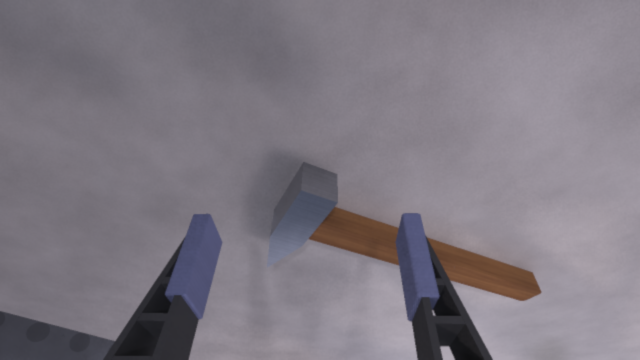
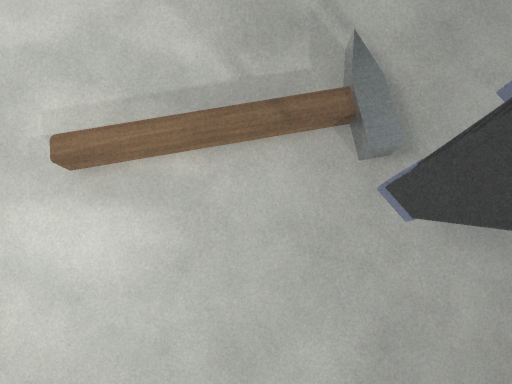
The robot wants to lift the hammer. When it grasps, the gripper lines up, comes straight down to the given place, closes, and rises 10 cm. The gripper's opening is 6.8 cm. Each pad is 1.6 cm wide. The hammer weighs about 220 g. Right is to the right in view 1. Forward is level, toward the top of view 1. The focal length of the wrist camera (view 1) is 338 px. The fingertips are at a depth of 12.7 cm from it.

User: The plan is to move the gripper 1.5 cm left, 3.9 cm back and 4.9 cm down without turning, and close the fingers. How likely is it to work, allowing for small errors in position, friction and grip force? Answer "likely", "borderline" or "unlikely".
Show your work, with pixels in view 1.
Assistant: Open fingertips: [225, 197] and [346, 197]
Their height above the table: 0.6 cm
Way in: clear.
The fingers overlap it by 1.4 cm from their tips.
Width at the pads: 2.6 cm
Once gripped, the pads press on it about 15° from head-on.
Weight: about 220 g
Center of mass: [317, 221], 1.8 cm horizontally from the middle of where it's gripped
The pads can hold that.
Answer: likely
